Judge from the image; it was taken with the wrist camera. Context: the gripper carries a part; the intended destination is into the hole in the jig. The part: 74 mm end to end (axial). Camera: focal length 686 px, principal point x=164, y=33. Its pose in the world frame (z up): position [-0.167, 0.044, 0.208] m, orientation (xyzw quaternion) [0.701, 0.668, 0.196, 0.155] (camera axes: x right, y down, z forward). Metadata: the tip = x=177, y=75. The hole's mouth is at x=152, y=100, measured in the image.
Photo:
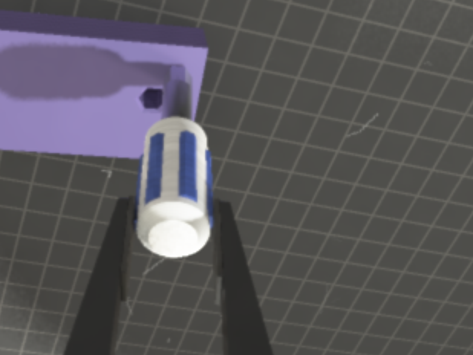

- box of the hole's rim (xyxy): [139, 89, 165, 110]
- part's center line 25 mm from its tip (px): x=176, y=119
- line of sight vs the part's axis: 32°
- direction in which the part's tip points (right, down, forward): [0.03, -0.47, 0.88]
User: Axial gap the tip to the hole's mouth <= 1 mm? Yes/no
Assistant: yes
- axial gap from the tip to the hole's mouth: 0.6 mm
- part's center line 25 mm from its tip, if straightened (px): x=184, y=120
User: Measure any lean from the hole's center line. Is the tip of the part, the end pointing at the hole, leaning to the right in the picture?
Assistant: Yes
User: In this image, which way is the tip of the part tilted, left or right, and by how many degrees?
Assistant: Right, 6 degrees
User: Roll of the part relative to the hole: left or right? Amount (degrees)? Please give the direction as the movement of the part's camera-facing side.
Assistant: 7° left
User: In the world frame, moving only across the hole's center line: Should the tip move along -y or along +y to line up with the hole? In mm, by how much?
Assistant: 8.8 mm -y
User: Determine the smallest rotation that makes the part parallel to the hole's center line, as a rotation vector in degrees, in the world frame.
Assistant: [-6, 1, 0]
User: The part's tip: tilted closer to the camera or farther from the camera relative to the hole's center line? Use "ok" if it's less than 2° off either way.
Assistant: ok
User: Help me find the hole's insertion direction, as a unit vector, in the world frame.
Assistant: [0.00, 0.00, -1.00]
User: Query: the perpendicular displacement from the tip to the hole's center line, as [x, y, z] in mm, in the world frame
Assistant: [9.6, -8.8, 0.0]
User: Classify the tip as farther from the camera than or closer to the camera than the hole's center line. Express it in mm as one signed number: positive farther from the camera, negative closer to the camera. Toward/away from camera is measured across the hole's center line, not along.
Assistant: -8.9
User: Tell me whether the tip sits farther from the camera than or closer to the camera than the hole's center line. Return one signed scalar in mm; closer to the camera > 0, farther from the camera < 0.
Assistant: 8.9
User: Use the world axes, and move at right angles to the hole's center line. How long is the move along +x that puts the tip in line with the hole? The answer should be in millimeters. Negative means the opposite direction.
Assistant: 9.6
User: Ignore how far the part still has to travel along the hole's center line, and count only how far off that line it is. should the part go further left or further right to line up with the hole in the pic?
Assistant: further left
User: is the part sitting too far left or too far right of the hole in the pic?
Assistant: too far right
